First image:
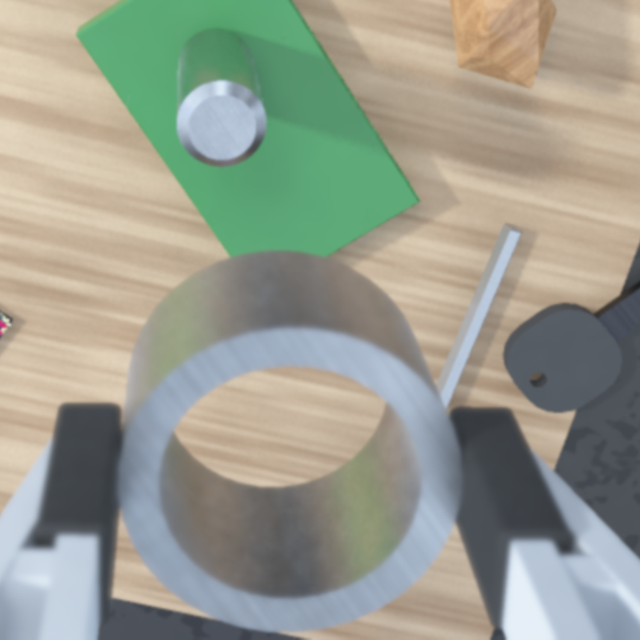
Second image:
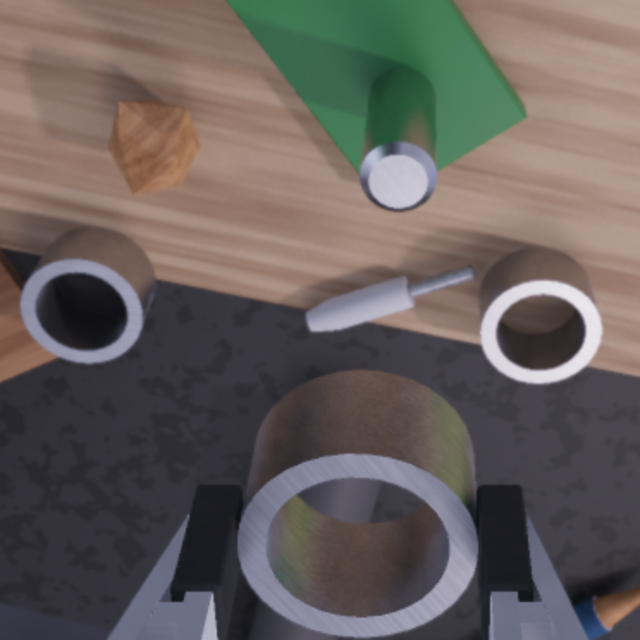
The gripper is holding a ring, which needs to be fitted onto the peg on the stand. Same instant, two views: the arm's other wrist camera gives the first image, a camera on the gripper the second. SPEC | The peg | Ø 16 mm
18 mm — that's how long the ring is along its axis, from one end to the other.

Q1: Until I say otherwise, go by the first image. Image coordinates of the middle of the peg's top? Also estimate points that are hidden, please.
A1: (222, 127)
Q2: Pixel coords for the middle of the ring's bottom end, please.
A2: (275, 387)
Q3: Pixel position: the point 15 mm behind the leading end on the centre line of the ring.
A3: (287, 469)
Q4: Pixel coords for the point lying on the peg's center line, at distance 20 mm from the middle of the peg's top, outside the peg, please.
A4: (225, 165)
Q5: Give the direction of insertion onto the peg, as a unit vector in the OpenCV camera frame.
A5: [0.01, -0.27, 0.96]
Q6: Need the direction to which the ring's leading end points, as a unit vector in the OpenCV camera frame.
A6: [0.01, -0.25, 0.97]
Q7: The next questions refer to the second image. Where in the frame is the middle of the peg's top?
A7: (398, 181)
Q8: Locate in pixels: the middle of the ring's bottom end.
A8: (364, 459)
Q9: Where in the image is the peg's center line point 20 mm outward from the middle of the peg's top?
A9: (396, 227)
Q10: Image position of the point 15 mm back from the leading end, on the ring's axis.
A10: (358, 535)
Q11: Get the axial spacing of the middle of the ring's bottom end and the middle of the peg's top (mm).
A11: 89 mm
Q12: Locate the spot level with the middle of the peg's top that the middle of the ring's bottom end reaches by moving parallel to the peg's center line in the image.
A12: (384, 181)
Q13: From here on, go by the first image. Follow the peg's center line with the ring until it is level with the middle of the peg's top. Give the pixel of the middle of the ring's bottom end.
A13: (238, 128)
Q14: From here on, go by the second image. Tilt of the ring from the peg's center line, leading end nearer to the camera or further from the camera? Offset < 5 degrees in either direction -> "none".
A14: none
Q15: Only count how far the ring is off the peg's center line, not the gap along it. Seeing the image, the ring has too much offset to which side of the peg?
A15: The left
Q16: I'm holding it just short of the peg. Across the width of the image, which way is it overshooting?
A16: To the left.
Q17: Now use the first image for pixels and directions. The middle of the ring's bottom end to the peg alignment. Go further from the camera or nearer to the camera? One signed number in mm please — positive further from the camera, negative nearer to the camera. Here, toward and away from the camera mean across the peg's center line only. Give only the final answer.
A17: -1
